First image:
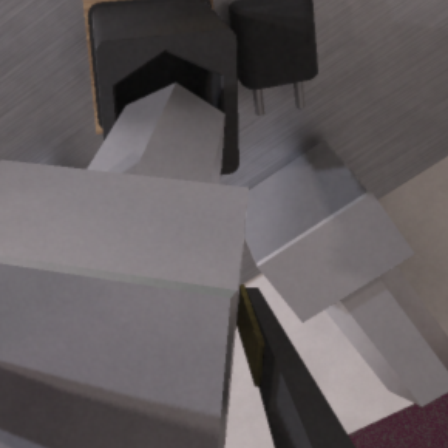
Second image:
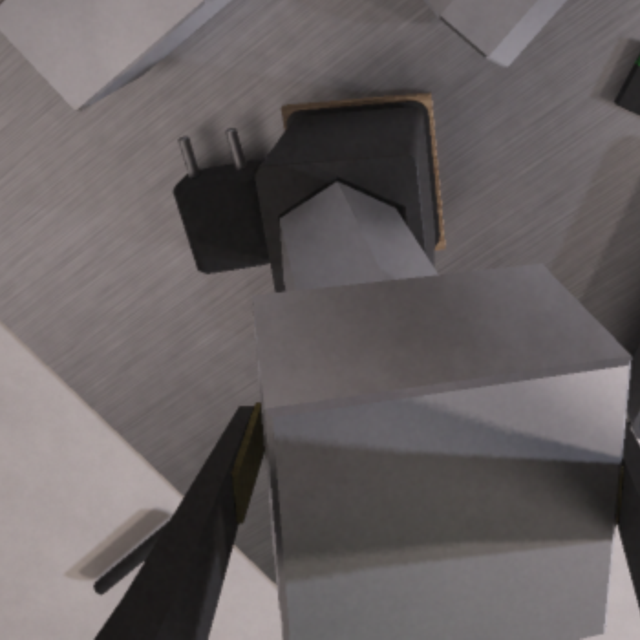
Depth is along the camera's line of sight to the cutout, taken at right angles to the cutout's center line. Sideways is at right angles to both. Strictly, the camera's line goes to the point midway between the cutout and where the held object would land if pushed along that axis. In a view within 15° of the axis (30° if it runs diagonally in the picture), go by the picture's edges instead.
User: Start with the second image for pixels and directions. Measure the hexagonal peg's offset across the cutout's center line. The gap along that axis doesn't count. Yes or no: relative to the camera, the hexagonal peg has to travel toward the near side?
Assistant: No

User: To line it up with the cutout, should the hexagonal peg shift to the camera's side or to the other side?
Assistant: the other side

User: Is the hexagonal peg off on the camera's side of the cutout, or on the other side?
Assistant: the camera's side

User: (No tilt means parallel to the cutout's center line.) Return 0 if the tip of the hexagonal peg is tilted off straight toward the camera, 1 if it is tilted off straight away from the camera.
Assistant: 1

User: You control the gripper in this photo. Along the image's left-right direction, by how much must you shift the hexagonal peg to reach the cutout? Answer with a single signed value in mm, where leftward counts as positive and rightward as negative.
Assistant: -2 mm

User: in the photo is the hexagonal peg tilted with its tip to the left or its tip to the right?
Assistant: left

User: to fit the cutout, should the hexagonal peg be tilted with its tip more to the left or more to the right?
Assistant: right

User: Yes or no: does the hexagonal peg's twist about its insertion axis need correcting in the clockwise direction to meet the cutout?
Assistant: No

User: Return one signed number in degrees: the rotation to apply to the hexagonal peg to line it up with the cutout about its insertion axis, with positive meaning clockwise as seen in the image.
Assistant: -5

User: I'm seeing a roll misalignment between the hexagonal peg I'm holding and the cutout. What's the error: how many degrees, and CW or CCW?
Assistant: 5° CW
